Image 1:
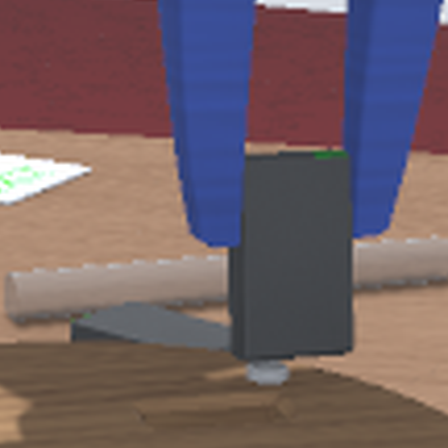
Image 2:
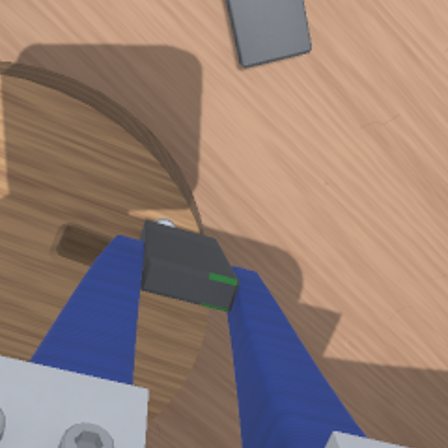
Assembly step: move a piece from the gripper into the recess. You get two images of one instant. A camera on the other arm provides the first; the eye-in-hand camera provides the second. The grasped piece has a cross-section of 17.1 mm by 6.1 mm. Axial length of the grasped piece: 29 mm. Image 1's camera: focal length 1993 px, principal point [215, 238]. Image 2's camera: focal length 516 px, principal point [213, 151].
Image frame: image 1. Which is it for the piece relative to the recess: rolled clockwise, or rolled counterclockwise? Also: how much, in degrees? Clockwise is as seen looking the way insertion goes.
5° counterclockwise

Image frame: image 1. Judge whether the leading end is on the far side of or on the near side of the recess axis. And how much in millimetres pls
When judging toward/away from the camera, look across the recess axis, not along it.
16 mm to the far side

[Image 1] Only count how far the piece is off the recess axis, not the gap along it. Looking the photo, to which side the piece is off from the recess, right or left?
Right

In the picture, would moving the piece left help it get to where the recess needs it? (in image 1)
Yes

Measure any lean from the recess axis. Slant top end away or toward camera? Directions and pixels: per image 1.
toward

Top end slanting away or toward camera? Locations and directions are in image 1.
away
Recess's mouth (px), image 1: [216, 410]
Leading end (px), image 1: [292, 356]
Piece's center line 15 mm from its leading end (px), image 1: [290, 251]
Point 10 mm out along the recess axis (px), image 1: [219, 339]
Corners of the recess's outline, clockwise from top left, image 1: [138, 404], [274, 395], [294, 416], [154, 426]
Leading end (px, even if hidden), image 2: [177, 241]
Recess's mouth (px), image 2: [99, 255]
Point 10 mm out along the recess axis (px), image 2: [93, 277]
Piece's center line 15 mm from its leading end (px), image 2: [183, 261]
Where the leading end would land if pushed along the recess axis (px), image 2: [177, 235]
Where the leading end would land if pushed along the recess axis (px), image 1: [291, 375]

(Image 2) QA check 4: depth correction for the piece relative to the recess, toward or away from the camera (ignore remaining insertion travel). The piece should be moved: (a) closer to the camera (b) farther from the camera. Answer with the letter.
b

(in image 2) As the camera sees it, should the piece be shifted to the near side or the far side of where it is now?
the far side
